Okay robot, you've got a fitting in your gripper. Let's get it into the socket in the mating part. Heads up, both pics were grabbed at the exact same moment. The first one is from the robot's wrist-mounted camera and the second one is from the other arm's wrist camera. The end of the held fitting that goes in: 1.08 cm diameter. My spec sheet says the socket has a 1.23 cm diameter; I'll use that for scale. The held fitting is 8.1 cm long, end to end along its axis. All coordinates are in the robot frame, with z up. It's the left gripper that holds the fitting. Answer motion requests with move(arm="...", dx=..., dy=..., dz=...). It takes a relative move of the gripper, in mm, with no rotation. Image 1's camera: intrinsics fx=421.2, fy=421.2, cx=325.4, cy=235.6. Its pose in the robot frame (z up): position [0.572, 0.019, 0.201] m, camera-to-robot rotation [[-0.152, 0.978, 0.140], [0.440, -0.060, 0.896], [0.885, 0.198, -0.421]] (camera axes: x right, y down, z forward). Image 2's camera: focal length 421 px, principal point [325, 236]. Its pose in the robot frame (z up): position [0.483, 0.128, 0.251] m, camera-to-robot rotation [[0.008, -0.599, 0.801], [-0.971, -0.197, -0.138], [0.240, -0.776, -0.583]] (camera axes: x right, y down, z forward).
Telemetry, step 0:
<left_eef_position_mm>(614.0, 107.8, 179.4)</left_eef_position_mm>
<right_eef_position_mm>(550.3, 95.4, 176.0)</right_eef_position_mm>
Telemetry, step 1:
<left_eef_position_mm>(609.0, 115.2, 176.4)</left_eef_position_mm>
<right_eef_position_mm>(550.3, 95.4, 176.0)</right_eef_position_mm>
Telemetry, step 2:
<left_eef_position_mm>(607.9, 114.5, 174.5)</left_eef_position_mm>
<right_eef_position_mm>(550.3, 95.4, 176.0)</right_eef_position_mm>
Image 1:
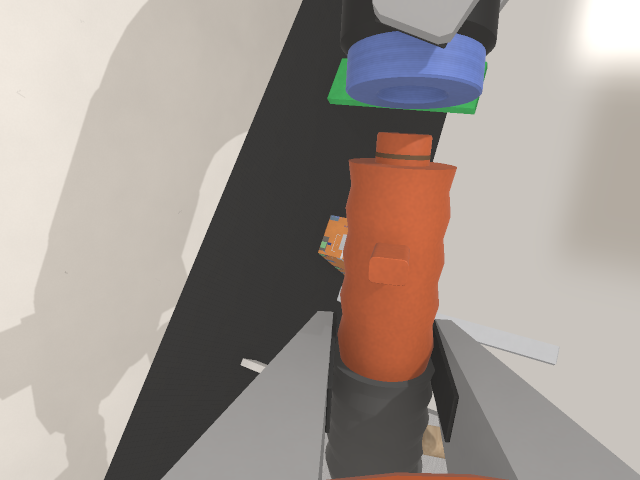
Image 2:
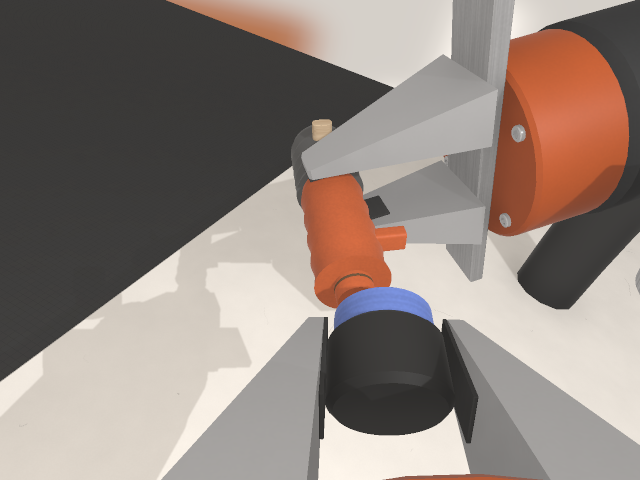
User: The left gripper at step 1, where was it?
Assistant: (609.0, 115.2, 176.4)
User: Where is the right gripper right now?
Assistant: (550.3, 95.4, 176.0)
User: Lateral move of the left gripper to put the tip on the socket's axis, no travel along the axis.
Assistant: move(arm="left", dx=-0.3, dy=-5.7, dz=2.4)
